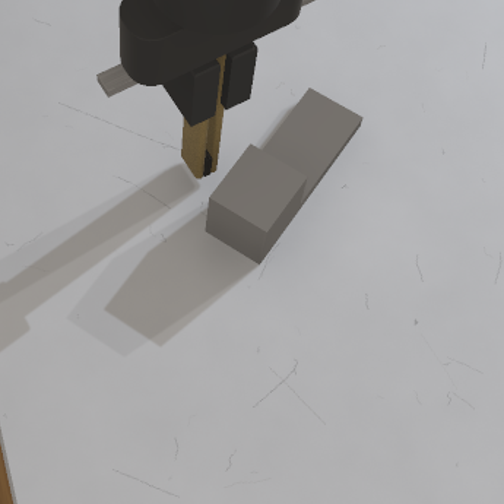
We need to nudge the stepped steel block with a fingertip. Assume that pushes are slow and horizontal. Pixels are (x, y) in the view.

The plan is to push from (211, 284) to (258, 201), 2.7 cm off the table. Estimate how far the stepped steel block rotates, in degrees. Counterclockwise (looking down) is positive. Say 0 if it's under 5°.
0
